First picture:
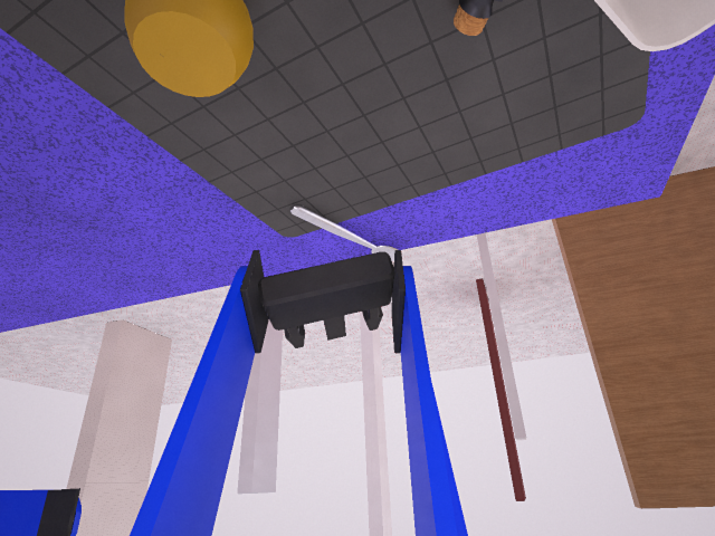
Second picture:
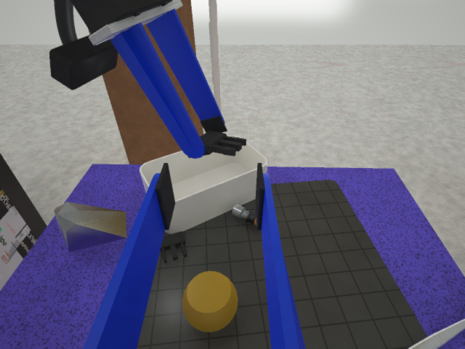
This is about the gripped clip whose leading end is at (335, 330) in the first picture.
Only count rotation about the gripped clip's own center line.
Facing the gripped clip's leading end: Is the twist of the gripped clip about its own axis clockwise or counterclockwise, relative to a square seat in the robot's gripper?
Clockwise
